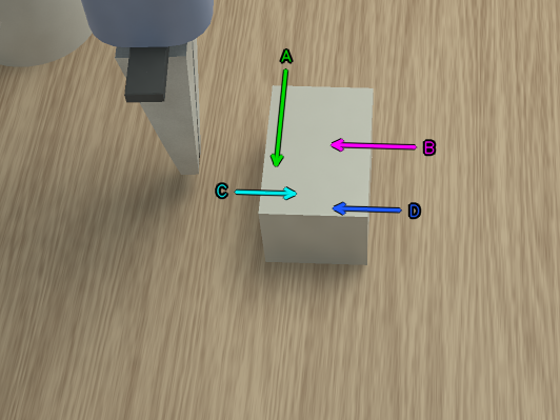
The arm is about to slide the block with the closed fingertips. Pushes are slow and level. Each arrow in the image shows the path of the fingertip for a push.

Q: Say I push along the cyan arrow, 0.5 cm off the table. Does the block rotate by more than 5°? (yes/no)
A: no
